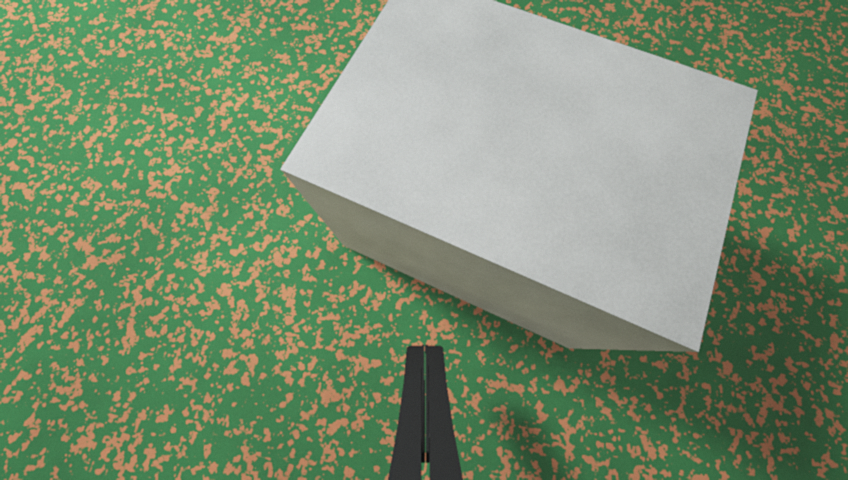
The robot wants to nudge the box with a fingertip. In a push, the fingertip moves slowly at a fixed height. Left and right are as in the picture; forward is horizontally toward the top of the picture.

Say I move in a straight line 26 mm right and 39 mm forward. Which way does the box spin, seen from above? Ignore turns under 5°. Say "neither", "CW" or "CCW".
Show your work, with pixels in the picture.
The push goes from (424, 349) to (494, 242).
In the picture, it goes mostly up.
The center of mass is at (499, 187).
The push's line passes right of the center of mass.
Pushing up, right of the center of mass, turns it counterclockwise.
Answer: CCW

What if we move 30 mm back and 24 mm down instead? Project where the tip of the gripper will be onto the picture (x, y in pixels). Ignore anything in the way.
(425, 430)

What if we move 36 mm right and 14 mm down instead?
(519, 348)

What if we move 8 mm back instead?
(424, 375)

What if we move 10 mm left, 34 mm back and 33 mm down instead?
(399, 435)

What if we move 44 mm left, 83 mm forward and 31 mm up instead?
(290, 85)

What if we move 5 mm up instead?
(424, 349)
